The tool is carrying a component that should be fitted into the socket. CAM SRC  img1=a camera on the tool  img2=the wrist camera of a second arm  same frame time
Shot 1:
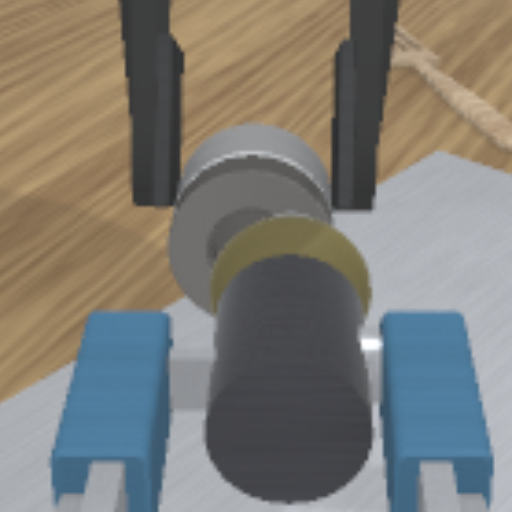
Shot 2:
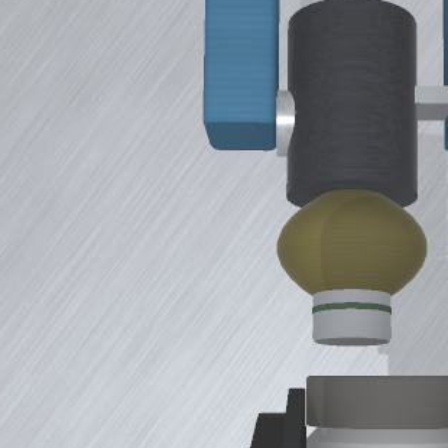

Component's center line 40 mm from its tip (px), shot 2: x=352, y=65
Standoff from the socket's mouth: 4.7 mm
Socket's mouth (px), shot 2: x=390, y=375
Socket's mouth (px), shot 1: x=251, y=250
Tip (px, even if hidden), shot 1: x=290, y=246
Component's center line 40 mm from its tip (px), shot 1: x=289, y=406
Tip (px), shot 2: x=351, y=341

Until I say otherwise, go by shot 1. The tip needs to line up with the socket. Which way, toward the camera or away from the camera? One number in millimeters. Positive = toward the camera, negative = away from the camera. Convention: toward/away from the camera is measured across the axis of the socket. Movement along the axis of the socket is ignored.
-2.8

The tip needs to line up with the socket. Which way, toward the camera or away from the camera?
Away
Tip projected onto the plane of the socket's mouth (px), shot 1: x=290, y=233

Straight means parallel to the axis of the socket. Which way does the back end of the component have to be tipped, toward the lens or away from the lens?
Toward the lens

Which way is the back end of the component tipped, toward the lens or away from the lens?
Away from the lens
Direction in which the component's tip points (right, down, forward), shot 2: [0.00, 0.99, -0.12]
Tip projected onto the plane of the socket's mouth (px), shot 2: x=351, y=375

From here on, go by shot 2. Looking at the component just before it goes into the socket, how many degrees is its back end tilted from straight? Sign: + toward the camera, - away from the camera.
-5°
